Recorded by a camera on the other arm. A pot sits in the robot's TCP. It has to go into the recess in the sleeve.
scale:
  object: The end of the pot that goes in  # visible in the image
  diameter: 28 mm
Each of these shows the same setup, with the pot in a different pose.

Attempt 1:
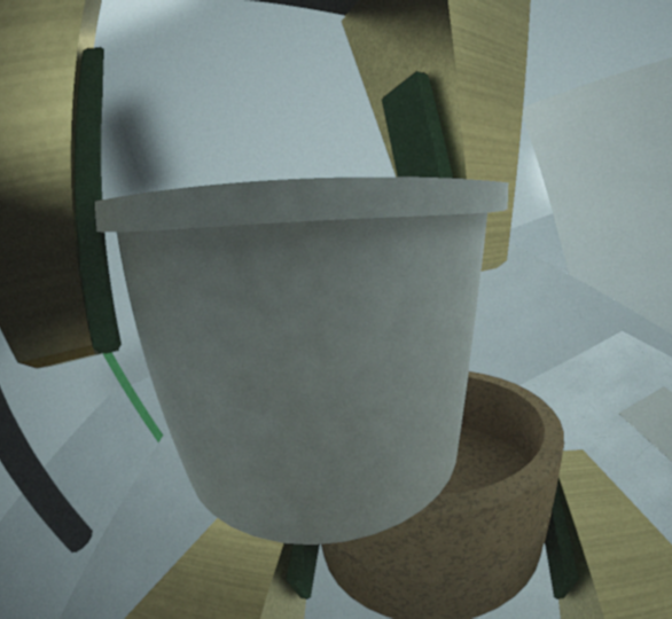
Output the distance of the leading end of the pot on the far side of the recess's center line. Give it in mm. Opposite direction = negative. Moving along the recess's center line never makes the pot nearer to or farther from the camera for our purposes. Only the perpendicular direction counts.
-13.6

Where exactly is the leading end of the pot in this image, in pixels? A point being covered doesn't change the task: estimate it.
(320, 444)

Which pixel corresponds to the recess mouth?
(432, 420)

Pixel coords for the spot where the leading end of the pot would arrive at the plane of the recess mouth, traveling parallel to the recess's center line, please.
(327, 488)

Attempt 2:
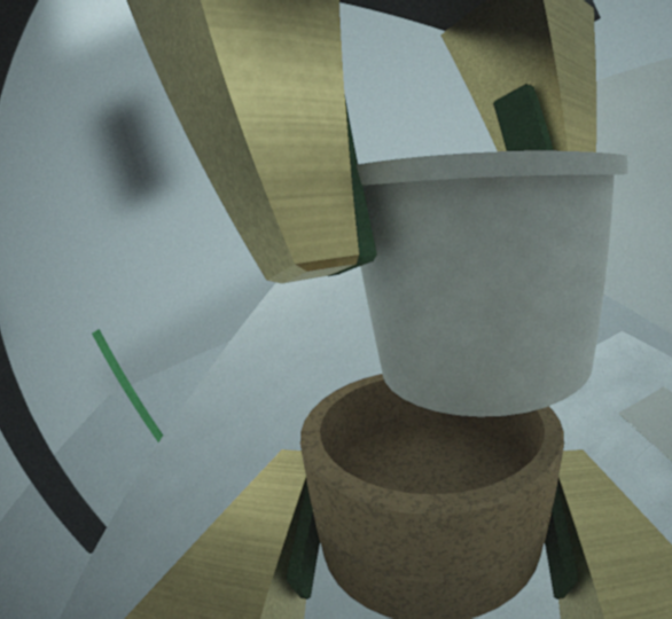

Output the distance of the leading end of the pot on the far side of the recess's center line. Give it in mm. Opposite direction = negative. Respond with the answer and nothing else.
1.3

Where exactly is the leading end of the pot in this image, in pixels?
(487, 358)

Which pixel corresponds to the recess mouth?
(432, 420)

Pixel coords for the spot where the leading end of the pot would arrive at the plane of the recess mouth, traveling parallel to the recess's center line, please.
(484, 417)

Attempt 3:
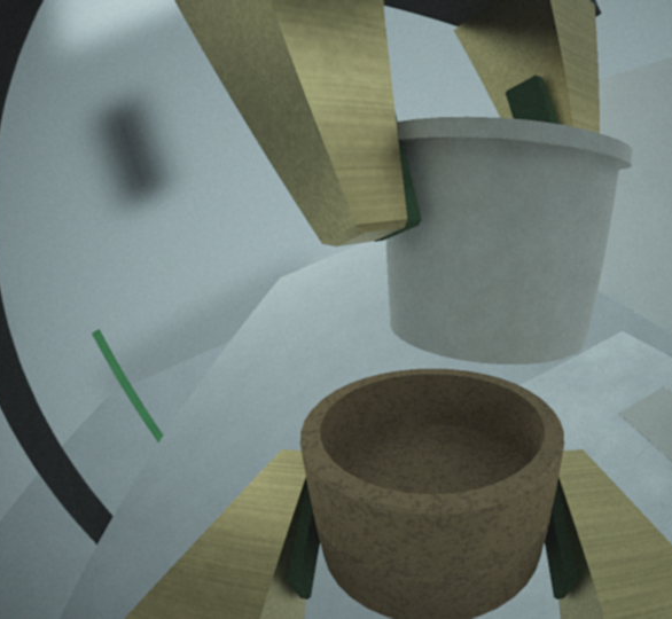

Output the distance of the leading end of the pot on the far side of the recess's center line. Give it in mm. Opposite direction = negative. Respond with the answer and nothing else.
6.5

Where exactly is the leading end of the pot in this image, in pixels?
(488, 325)

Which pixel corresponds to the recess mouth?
(432, 420)

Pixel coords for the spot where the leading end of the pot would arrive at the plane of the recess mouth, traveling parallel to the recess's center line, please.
(485, 400)

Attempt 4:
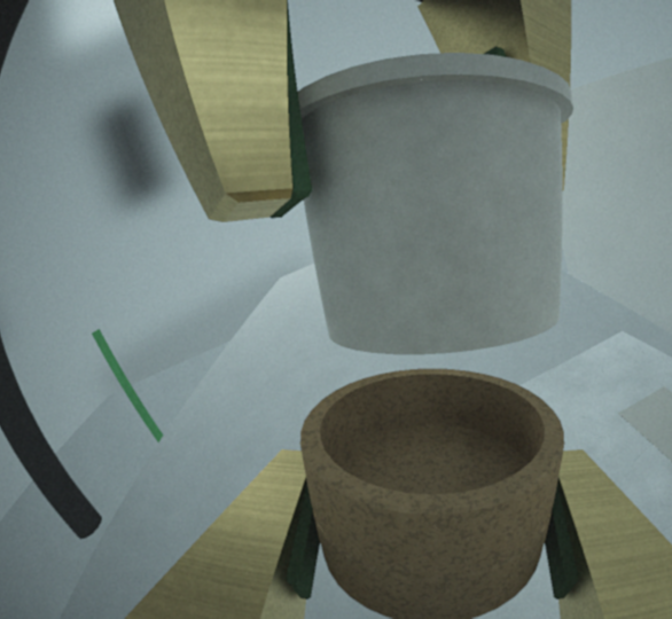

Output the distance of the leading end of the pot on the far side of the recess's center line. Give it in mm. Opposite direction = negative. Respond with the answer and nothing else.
-1.5

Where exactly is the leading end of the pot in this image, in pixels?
(443, 319)

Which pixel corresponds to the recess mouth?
(432, 420)

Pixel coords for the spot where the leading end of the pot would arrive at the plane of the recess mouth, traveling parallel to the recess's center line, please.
(442, 426)

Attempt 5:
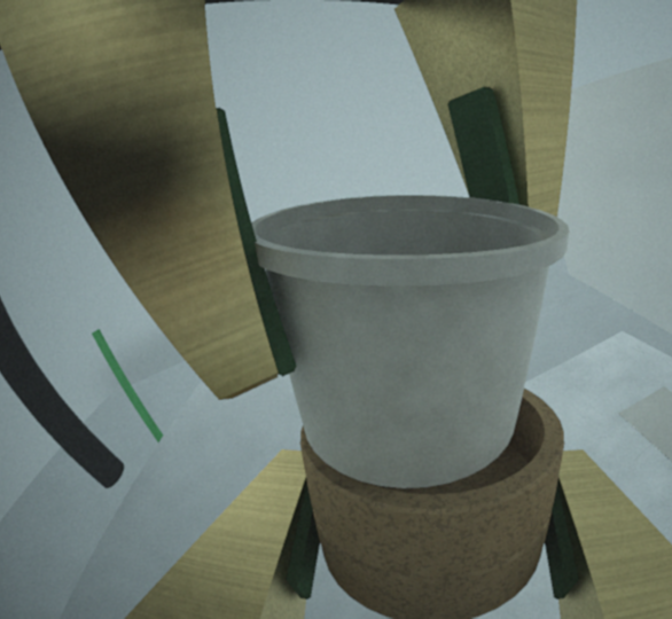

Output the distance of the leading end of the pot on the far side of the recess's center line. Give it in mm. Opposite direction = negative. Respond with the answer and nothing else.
-1.7

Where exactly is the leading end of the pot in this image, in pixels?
(409, 411)

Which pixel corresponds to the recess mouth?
(432, 420)

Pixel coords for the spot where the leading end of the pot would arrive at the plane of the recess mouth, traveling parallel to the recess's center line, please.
(409, 427)

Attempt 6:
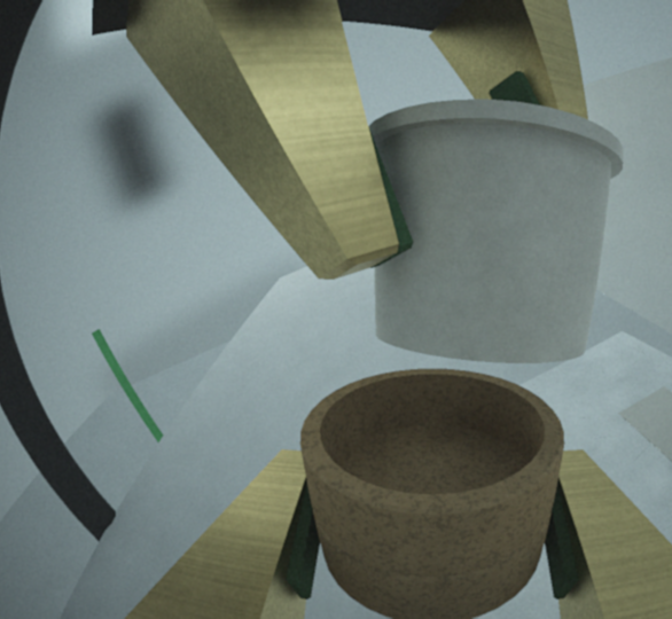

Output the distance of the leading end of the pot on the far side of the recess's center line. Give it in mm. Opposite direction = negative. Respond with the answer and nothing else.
2.5

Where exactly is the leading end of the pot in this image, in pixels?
(480, 339)

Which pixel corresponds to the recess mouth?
(432, 420)

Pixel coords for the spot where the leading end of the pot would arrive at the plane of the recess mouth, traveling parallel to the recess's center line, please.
(477, 412)

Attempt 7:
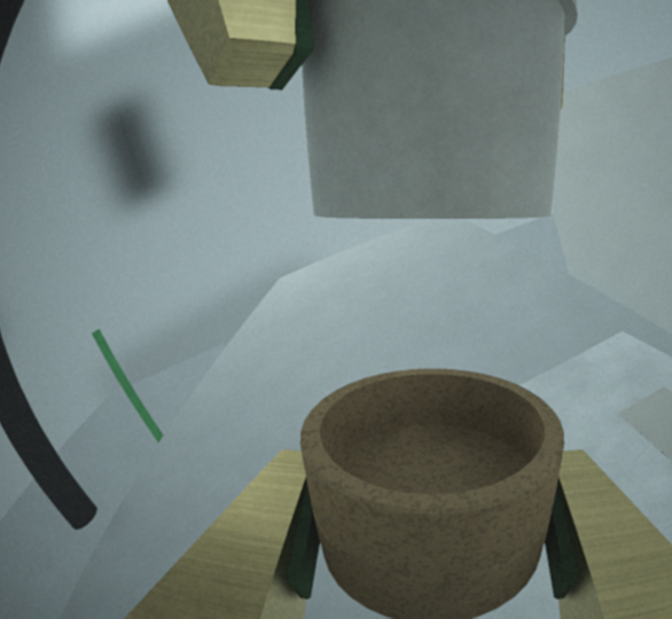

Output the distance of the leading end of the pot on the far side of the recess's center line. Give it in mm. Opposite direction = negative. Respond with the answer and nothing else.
0.0

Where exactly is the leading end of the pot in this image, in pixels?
(432, 210)

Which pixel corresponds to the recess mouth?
(432, 420)

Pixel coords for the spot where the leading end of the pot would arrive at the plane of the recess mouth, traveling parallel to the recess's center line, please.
(432, 420)
